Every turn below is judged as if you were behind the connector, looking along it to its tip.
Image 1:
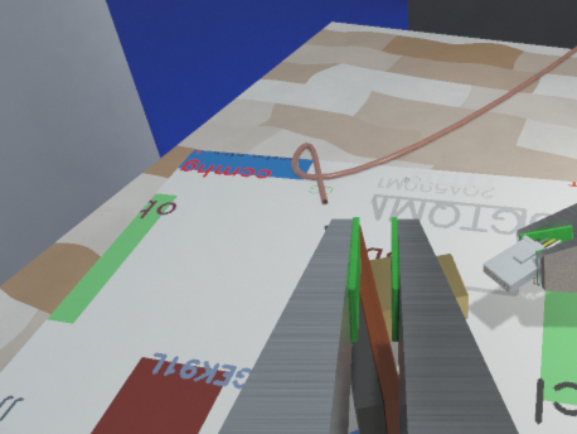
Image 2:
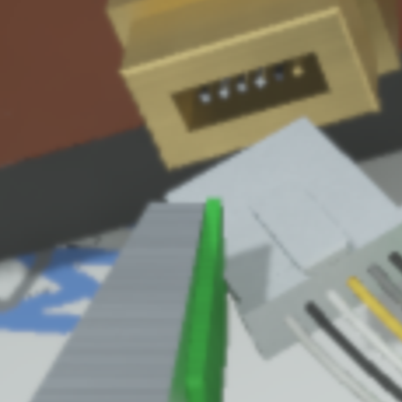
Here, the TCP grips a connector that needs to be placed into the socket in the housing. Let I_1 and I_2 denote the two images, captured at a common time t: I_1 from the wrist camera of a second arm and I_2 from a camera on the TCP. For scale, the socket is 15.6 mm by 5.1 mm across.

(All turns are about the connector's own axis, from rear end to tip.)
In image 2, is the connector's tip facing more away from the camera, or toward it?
away
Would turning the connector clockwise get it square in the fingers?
yes
